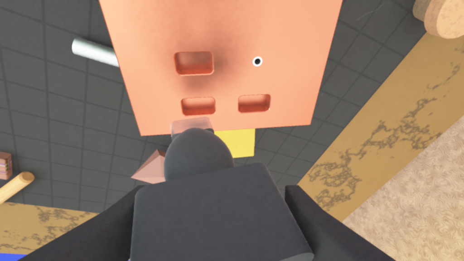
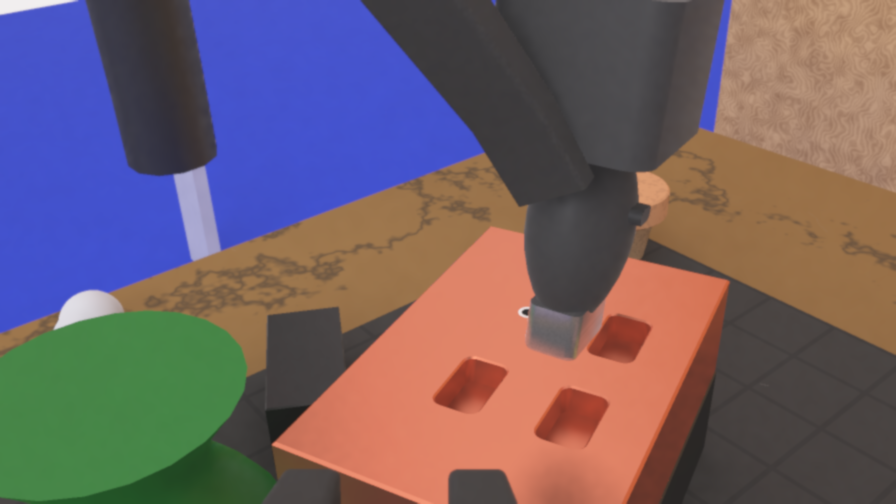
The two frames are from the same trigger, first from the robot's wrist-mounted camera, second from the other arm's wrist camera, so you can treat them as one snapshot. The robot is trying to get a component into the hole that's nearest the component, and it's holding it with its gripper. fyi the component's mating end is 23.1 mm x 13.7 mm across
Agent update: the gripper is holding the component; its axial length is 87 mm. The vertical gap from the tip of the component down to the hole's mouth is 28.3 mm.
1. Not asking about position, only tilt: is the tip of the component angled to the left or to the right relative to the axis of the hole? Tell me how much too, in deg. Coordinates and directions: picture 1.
Left, 9.4°

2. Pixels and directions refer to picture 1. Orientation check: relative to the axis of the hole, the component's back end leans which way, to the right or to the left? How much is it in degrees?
Right, 9.4°

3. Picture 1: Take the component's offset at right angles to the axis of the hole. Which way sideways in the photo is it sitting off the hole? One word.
left

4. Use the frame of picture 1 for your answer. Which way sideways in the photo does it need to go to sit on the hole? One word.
right

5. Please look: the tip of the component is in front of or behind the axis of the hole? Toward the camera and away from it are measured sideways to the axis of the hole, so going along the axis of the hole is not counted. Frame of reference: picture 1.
In front

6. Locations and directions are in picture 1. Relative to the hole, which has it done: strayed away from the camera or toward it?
toward

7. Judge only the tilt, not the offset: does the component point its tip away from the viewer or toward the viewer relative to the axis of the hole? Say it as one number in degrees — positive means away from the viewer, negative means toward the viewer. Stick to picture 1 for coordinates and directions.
-1.0
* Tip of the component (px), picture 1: [191, 127]
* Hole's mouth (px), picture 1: [198, 107]
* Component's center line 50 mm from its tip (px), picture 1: [206, 197]
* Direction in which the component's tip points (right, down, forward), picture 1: [-0.27, -0.60, 0.75]
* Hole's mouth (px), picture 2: [572, 416]
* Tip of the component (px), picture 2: [563, 337]
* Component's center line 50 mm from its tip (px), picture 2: [592, 147]
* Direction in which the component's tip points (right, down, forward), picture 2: [-0.08, 0.91, 0.40]
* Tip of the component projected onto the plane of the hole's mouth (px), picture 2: [559, 422]
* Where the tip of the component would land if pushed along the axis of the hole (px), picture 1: [192, 104]
